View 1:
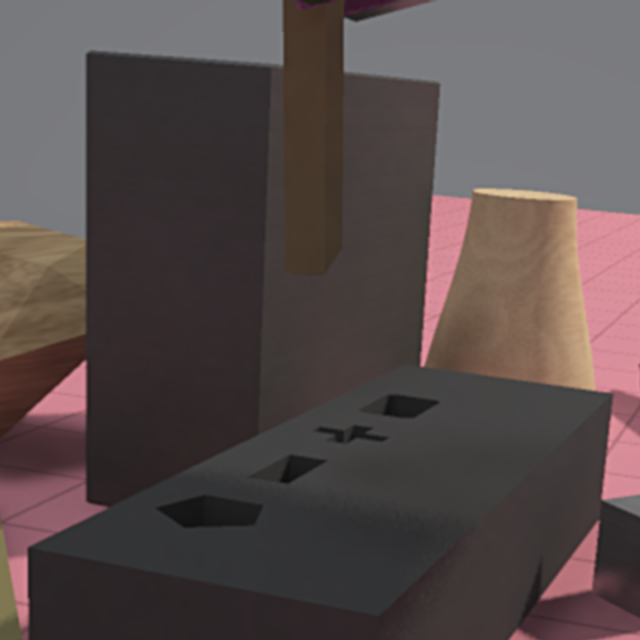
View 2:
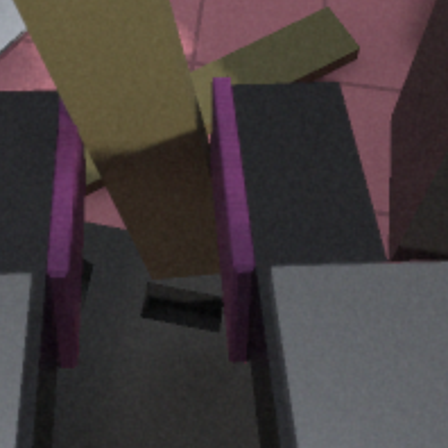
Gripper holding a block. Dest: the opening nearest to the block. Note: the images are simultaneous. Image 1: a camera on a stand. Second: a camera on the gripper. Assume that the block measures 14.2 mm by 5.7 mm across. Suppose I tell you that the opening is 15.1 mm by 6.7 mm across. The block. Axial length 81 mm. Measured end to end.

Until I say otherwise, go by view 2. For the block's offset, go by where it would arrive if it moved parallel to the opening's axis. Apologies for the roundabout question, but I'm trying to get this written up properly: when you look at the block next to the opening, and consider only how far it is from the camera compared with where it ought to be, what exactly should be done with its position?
Move it farther from the camera
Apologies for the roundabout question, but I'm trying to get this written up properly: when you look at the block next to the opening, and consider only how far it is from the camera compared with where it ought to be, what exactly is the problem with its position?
It's too close to the camera
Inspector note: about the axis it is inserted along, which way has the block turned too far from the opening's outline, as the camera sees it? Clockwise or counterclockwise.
counterclockwise
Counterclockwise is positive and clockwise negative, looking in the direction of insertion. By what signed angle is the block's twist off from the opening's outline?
+13°
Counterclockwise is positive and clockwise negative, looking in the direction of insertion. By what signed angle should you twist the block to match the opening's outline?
-13°
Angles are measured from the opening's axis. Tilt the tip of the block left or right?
Left
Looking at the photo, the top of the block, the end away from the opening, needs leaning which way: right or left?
right
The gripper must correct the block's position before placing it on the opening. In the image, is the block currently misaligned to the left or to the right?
To the right
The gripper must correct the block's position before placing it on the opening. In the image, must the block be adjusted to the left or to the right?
To the left
